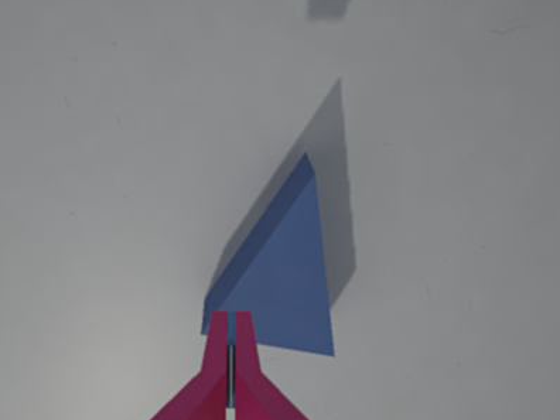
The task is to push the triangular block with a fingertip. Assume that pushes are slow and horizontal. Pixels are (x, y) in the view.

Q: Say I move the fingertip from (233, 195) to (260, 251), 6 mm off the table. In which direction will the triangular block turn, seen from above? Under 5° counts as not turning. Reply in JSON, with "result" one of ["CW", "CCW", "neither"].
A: {"result": "neither"}
